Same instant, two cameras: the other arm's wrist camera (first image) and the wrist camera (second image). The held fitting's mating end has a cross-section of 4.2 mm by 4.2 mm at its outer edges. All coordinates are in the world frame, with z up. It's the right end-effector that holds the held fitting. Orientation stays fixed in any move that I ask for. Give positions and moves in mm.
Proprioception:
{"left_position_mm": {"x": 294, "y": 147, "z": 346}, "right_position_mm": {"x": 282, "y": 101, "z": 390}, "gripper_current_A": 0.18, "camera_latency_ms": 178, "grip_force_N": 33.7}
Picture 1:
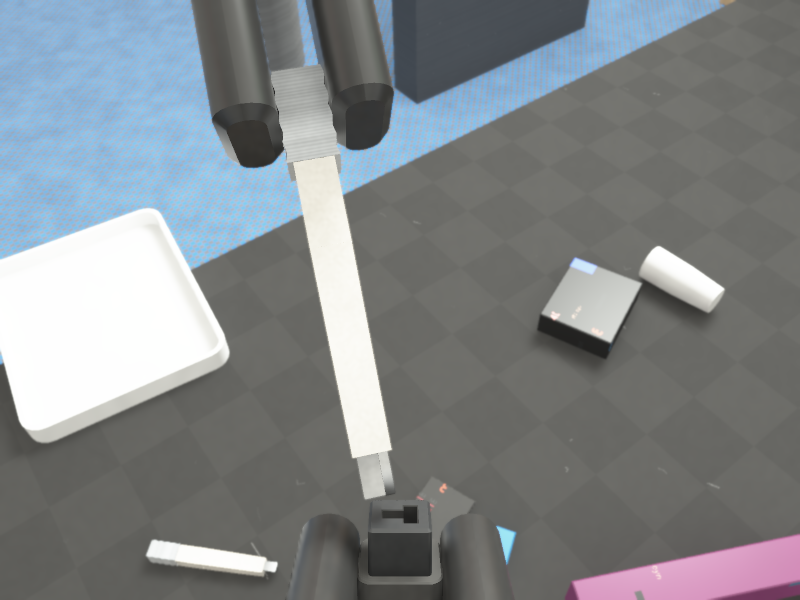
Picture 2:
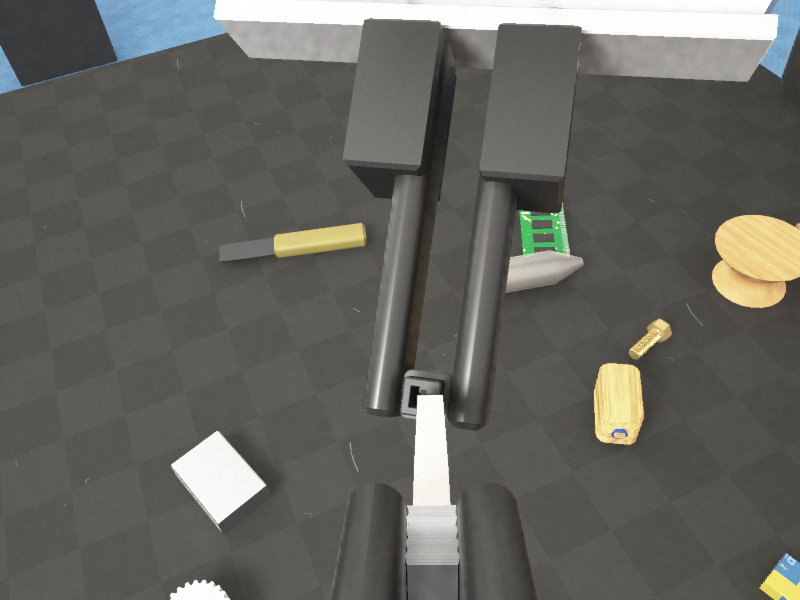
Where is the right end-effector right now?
{"x": 282, "y": 101, "z": 390}
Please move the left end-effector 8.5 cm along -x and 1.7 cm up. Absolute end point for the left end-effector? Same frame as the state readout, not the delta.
{"x": 209, "y": 147, "z": 363}
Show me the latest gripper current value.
0.18 A
